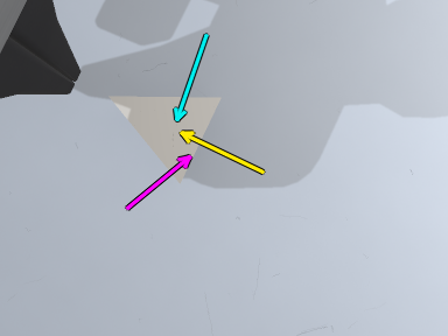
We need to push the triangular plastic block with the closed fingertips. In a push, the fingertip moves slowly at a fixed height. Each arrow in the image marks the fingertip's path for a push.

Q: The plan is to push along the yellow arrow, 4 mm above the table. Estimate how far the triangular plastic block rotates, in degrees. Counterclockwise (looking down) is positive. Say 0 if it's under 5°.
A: 0
